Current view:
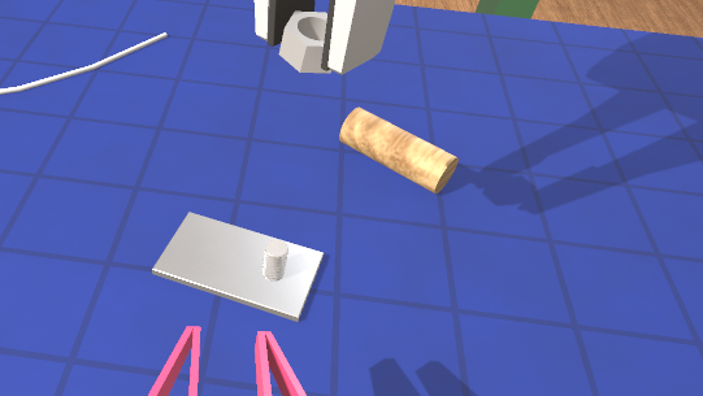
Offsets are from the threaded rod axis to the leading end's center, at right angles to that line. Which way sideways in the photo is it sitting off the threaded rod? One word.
right
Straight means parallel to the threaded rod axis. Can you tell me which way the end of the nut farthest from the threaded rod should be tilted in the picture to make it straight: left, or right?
Left
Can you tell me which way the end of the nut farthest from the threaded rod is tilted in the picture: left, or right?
Right
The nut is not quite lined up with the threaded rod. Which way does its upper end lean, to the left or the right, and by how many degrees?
To the right, 6°
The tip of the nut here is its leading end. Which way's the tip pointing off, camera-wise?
Away from the camera.
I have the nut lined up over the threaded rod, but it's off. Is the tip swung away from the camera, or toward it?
Away from the camera.
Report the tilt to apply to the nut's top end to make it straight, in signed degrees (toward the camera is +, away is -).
-5°
